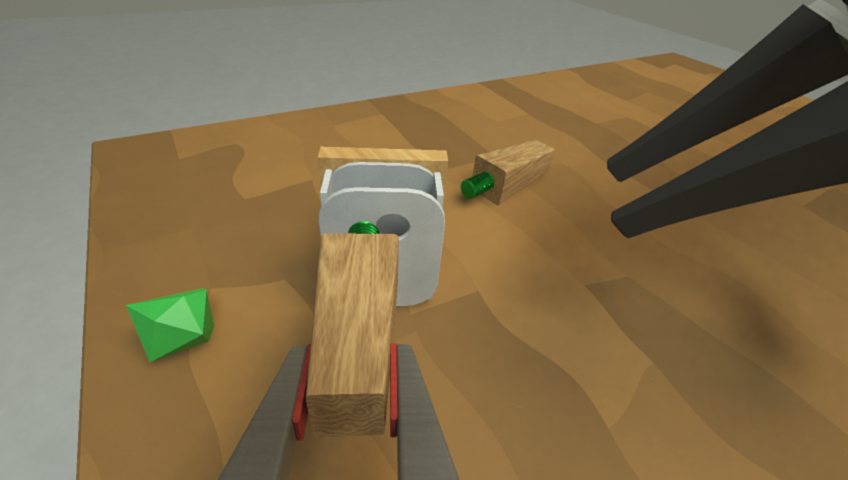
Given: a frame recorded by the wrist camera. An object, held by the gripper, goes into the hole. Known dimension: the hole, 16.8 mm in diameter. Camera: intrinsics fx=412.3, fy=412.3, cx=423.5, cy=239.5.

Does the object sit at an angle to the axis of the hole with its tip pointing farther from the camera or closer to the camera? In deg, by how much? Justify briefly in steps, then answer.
Tip at (363, 234)
50 mm back along its center line: (357, 307)
If it were straight, that would be at (356, 315)
The difference has a component of 7.5 px closer to the camera
At about 1.65 px/mm, that's 7.5 / 1.65 = 4.5 mm
Its back end leans asin(4.5 / 50) = 5° that way, so its tip points farther from the camera
So: Farther, 5°
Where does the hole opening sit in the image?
(392, 227)
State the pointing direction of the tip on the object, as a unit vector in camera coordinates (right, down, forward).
[-0.07, -0.58, 0.81]
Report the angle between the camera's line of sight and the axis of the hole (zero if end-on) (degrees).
39°
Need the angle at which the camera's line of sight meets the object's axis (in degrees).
35°
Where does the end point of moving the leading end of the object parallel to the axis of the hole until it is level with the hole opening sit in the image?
(364, 225)
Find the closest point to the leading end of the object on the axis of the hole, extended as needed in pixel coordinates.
(392, 236)
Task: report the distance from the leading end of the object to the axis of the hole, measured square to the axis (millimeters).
13.9 mm
